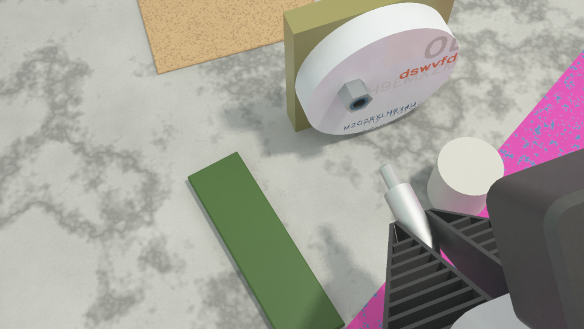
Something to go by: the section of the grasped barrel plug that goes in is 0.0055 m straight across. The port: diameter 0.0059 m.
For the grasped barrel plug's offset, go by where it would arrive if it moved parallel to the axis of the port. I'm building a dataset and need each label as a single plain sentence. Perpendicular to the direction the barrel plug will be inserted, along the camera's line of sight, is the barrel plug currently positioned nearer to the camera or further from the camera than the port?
It is positioned nearer to the camera.
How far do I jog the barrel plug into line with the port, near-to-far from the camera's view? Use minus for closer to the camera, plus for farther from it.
+10 mm
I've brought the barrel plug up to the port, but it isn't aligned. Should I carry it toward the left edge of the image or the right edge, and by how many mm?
The right edge, 2 mm
